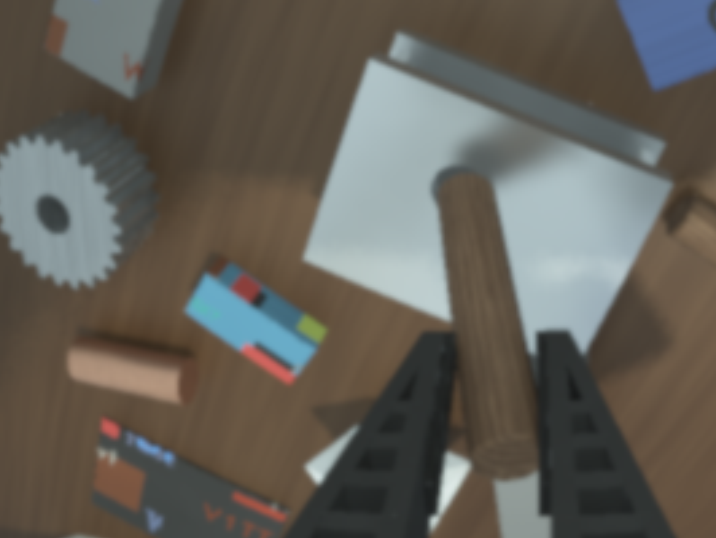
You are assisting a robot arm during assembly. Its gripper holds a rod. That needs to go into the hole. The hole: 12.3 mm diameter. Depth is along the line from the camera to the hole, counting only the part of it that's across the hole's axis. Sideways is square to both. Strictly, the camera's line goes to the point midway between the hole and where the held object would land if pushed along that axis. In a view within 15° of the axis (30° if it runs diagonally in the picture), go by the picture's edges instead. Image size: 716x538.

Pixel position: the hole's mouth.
x=458, y=191

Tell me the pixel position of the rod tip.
x=465, y=194

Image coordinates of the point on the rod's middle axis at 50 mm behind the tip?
x=496, y=379

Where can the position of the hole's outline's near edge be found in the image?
x=468, y=167

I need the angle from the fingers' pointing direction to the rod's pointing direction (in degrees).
16 degrees

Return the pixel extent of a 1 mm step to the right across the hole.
4.6

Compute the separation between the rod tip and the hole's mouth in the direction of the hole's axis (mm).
9 mm

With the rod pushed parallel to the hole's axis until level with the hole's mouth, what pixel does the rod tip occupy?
x=472, y=178

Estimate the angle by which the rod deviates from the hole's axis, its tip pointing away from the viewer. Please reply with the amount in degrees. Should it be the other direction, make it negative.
-7

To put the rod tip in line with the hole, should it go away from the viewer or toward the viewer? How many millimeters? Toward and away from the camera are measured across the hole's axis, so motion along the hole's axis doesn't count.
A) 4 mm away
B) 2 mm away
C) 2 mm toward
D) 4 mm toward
A

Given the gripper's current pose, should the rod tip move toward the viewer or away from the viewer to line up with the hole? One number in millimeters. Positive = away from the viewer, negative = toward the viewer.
4

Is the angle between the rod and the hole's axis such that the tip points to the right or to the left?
left

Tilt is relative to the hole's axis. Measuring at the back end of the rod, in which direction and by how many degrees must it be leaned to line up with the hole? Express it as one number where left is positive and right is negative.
+18°

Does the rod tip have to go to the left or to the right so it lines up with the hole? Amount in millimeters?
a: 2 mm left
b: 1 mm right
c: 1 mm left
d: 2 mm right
a
